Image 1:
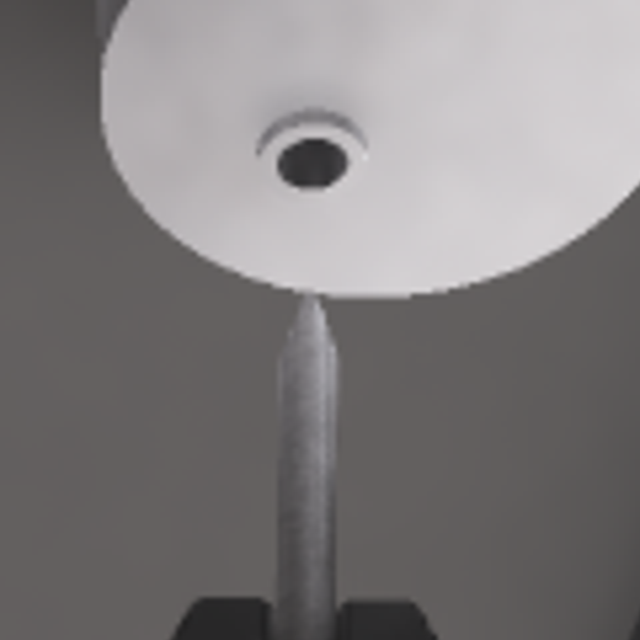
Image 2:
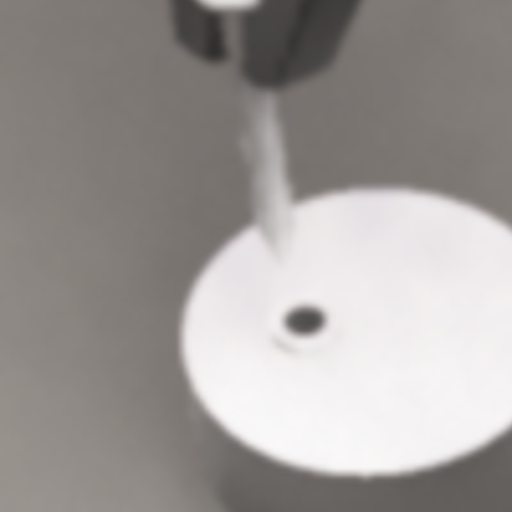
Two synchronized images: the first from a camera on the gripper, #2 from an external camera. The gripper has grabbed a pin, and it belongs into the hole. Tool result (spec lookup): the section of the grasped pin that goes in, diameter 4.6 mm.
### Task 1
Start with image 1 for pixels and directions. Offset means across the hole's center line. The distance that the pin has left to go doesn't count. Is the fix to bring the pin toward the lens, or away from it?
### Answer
Toward the lens, 2.2 mm.
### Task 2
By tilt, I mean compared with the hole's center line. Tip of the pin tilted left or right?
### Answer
Right
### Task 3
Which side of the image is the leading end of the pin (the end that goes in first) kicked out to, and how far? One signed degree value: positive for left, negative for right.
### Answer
-4°
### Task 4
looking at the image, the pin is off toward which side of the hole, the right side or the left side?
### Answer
the left side
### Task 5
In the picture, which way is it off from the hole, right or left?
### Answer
left
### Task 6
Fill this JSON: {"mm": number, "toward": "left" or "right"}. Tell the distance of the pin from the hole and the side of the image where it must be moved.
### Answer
{"mm": 1.0, "toward": "right"}
